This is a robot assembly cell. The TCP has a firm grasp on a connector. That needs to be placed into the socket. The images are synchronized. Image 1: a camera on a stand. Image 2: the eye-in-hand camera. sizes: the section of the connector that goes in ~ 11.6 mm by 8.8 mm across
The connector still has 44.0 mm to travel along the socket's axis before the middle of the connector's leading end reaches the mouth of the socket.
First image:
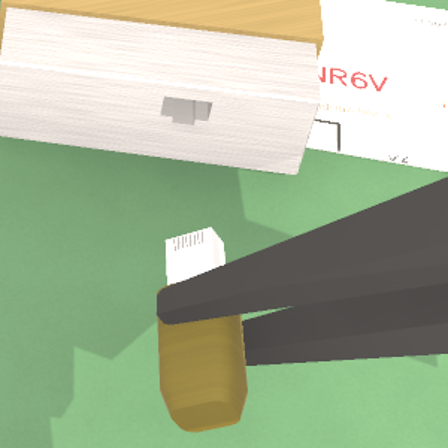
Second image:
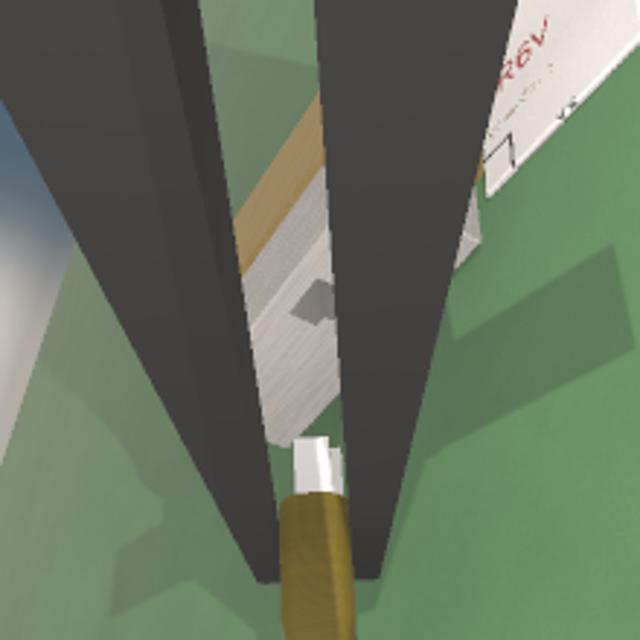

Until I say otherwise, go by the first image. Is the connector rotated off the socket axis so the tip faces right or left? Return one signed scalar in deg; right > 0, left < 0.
-3
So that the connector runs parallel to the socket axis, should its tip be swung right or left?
Right
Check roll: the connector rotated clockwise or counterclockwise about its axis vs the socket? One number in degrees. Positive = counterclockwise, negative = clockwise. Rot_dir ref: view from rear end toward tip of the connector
35
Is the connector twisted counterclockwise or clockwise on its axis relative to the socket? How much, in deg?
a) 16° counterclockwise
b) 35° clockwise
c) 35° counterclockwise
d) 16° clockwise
c
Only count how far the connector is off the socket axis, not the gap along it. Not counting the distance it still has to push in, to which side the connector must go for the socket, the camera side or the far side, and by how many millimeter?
To the far side, 1.8 mm.
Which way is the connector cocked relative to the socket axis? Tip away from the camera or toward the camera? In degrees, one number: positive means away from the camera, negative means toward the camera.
-1
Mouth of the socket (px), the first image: [186, 108]
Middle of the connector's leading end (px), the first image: [194, 240]
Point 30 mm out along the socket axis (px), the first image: [185, 199]
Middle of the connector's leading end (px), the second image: [313, 456]
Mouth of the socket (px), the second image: [316, 302]
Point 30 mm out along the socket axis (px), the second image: [317, 408]
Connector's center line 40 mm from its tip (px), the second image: [320, 634]
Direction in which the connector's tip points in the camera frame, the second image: [-0.06, -0.84, 0.53]
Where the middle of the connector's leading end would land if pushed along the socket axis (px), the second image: [312, 293]
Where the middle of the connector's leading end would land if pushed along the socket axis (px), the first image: [194, 104]
